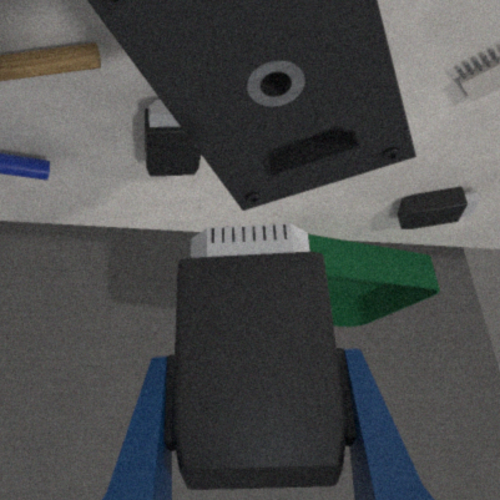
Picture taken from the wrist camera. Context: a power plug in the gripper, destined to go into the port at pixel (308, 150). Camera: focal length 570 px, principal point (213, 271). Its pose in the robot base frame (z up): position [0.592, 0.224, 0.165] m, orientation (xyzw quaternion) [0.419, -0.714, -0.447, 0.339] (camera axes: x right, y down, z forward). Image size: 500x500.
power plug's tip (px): (249, 237)
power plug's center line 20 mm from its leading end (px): (253, 327)
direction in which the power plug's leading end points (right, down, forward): [0.00, -0.83, 0.56]
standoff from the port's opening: 35 mm

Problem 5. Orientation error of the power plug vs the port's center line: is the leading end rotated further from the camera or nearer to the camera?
further

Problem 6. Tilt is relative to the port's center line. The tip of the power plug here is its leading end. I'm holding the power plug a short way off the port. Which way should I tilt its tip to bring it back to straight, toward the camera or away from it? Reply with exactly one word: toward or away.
toward

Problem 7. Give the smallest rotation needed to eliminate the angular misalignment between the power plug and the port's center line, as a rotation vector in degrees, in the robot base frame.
[0, -4, 0]

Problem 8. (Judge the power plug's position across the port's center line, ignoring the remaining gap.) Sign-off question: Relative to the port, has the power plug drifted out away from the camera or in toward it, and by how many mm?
In toward the camera, 17 mm

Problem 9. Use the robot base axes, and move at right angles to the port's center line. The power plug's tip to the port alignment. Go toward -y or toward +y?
-y

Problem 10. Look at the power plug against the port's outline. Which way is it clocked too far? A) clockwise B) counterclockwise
A

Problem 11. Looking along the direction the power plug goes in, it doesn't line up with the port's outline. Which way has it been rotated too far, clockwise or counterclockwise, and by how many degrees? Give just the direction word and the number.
clockwise 20.9

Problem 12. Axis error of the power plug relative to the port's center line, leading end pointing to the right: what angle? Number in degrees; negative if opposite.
1.2
